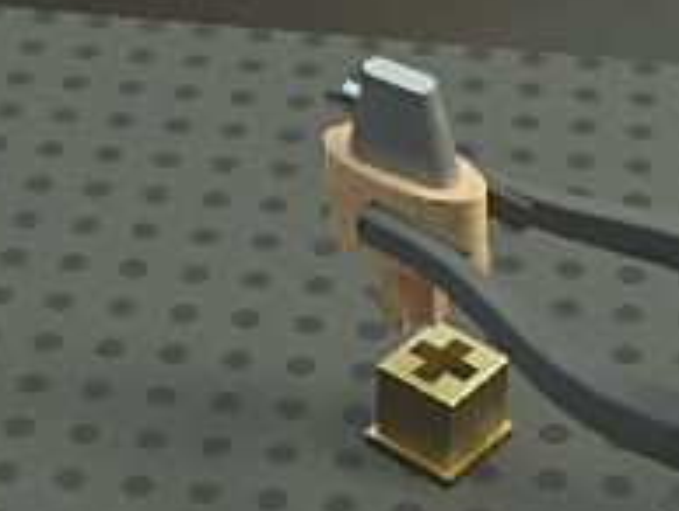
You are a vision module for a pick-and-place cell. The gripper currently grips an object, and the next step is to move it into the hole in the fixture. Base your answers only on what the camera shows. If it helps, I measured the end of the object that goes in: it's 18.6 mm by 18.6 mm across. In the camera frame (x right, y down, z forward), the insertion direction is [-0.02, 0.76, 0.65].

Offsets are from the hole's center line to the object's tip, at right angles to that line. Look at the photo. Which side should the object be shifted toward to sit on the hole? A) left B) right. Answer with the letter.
B
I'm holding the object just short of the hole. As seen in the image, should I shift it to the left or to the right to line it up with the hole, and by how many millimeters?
To the right, 9.1 mm
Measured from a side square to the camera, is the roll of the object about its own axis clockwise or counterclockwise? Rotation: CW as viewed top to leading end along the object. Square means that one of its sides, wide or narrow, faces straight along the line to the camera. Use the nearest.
clockwise
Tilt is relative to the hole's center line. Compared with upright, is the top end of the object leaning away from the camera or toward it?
toward
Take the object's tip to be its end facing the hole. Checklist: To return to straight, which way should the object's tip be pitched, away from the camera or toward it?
The tip should be pitched 5° toward the camera.
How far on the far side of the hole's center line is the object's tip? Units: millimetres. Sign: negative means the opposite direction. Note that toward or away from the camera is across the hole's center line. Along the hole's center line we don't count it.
+4.5
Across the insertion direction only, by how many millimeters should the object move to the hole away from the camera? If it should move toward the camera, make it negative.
-4.5 mm
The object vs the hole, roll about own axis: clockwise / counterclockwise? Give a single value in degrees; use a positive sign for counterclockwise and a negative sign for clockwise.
+5
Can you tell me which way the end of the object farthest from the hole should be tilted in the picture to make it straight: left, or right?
Right
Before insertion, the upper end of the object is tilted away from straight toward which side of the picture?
Left
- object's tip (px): [411, 309]
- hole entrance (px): [443, 360]
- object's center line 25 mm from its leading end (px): [408, 240]
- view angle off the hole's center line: 49 degrees
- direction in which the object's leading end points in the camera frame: [0.06, 0.69, 0.72]
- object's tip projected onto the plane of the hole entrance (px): [410, 348]
